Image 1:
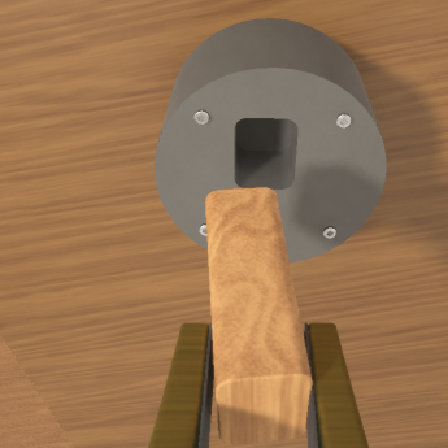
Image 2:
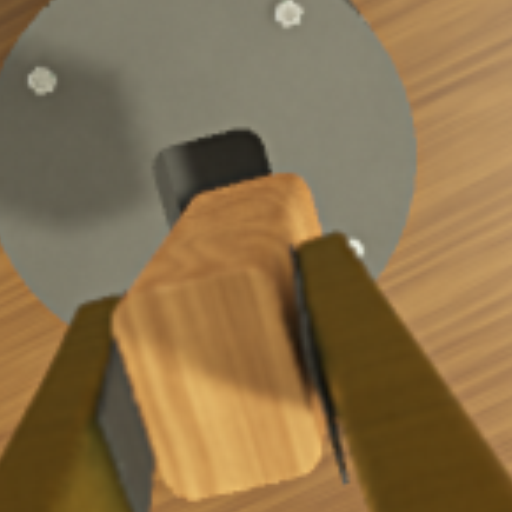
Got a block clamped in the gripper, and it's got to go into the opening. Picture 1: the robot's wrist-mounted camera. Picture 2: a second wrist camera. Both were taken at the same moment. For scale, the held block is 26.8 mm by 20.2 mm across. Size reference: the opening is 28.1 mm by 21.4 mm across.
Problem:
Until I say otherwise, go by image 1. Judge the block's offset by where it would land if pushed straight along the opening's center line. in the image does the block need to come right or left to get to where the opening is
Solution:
right
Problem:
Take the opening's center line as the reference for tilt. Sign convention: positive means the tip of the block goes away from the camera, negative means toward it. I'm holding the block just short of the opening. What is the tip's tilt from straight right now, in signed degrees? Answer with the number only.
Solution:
-6
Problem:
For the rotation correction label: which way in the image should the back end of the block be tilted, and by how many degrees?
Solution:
Left, 6°
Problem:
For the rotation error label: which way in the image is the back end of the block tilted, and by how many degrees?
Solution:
Right, 6°
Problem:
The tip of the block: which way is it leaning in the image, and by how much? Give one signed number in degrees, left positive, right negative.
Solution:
6°
